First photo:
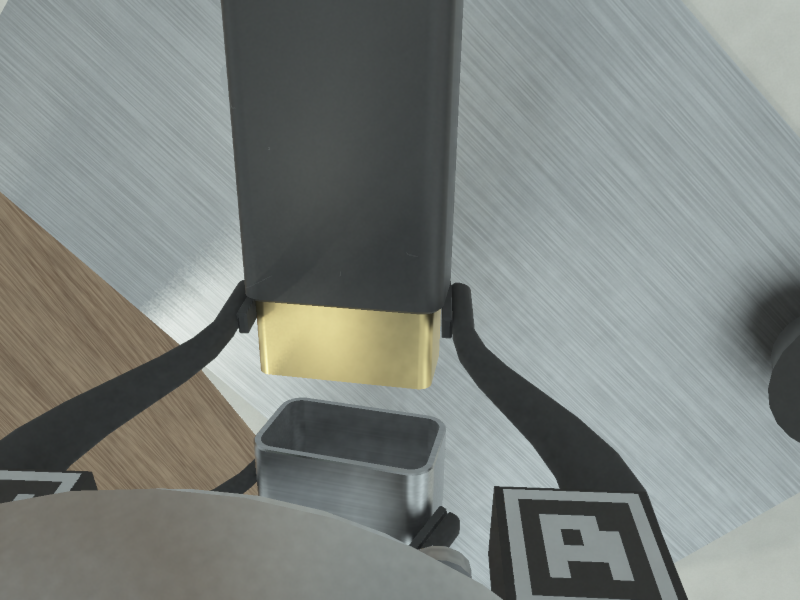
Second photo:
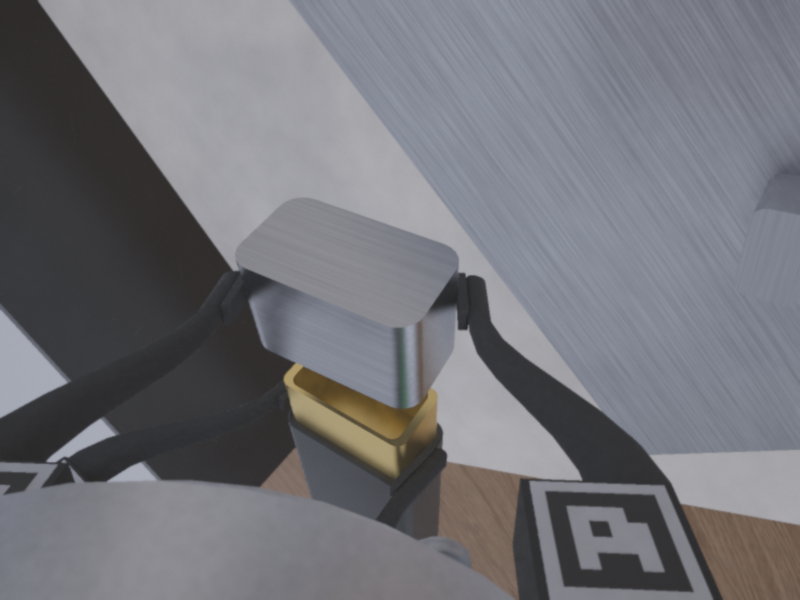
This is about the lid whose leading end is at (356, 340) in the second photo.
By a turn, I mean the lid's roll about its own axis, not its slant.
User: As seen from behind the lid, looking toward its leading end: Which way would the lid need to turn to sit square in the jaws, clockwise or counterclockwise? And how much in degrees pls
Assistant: 26° counterclockwise
